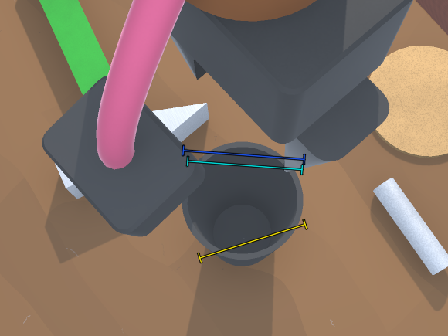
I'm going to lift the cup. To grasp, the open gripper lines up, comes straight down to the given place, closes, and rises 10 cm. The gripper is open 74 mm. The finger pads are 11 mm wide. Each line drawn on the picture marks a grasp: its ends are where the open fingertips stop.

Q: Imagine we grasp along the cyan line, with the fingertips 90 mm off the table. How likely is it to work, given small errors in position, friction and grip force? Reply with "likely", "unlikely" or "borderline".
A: unlikely
